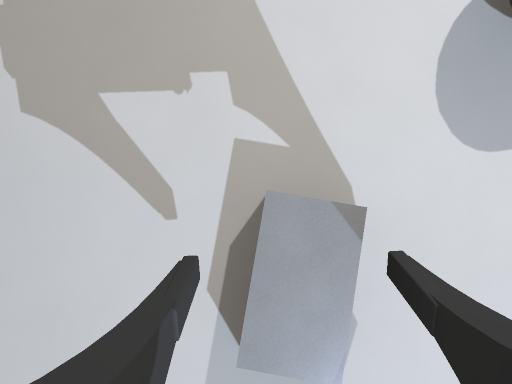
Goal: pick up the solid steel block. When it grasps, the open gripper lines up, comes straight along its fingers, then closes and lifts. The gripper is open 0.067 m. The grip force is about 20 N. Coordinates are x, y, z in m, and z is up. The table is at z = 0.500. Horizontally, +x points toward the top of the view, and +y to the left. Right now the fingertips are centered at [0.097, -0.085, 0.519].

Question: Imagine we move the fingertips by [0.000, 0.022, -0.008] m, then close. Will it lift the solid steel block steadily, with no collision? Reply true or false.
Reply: false

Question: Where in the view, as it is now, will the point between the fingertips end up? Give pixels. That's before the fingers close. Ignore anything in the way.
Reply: [233, 263]

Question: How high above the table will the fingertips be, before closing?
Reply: 0.011 m

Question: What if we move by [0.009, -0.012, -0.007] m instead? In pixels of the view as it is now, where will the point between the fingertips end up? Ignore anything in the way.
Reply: [323, 239]

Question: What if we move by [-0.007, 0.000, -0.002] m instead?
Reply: [292, 283]

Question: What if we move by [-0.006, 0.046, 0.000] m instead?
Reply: [164, 281]

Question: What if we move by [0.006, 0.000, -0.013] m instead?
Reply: [289, 245]
